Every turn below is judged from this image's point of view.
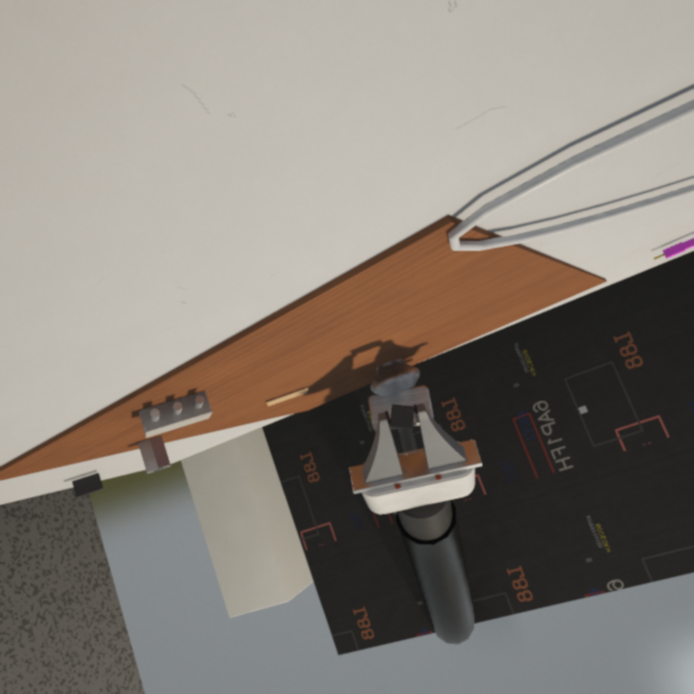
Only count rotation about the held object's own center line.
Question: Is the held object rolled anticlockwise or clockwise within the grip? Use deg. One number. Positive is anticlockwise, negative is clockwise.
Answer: -19

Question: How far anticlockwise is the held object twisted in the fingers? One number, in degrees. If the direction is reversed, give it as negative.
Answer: -19
